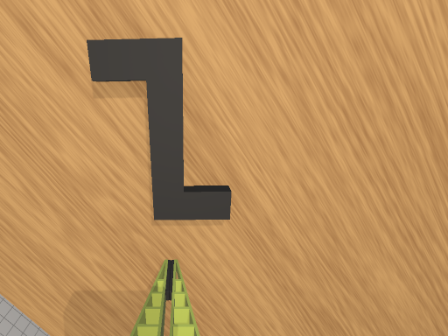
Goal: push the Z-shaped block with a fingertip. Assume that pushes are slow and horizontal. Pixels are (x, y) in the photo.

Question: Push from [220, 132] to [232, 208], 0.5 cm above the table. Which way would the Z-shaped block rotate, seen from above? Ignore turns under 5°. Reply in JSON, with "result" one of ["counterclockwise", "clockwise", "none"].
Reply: {"result": "clockwise"}
